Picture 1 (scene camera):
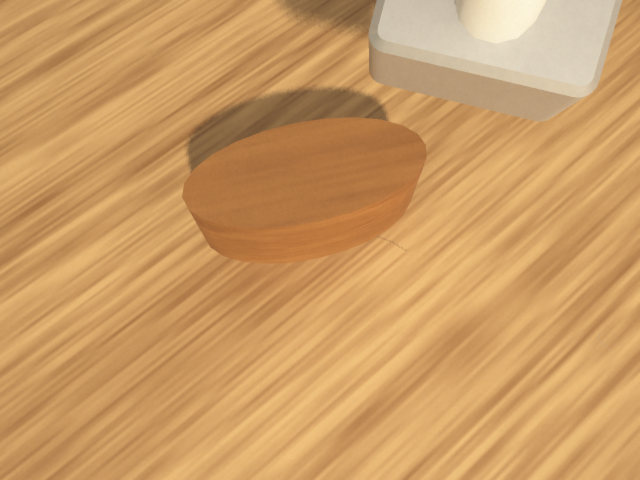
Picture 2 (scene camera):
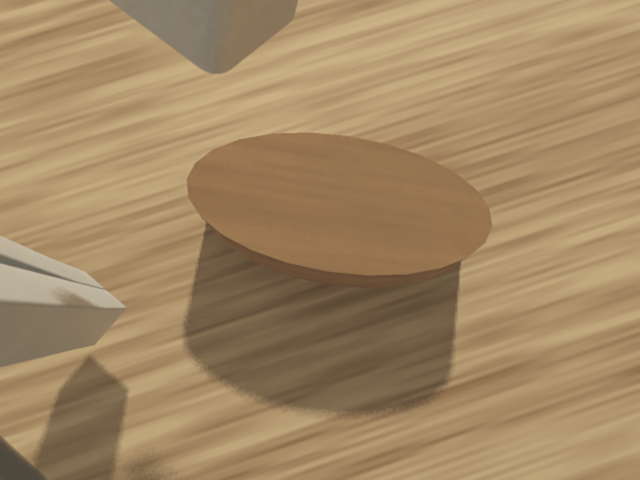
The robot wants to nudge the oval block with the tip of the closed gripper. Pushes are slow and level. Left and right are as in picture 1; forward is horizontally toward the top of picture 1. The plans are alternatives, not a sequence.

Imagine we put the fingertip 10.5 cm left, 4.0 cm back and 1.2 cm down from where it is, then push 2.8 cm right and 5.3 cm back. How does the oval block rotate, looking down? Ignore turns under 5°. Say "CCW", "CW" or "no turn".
CCW

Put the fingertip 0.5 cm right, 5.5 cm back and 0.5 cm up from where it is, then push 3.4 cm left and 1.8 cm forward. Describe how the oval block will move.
It slides, and turns counterclockwise by about 20° (seen from above).

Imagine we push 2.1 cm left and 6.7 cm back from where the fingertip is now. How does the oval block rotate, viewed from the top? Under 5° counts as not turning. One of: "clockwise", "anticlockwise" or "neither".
clockwise

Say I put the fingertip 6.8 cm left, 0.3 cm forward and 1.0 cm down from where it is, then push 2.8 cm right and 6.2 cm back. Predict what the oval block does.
It slides, and turns clockwise by about 40° (seen from above).

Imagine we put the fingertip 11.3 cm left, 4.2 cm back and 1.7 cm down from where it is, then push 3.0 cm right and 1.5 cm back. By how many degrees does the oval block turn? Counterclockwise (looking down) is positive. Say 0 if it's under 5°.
16

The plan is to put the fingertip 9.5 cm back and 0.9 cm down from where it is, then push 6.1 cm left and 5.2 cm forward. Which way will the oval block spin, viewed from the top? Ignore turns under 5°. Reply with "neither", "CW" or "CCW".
CCW

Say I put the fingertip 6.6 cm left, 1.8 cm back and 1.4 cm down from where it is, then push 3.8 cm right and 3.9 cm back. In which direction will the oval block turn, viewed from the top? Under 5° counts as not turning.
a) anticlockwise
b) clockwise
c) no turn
b

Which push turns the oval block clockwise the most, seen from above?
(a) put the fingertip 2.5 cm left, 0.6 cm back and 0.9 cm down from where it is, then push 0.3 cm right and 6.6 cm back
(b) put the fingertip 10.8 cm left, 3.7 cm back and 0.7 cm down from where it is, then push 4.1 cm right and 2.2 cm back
(a)
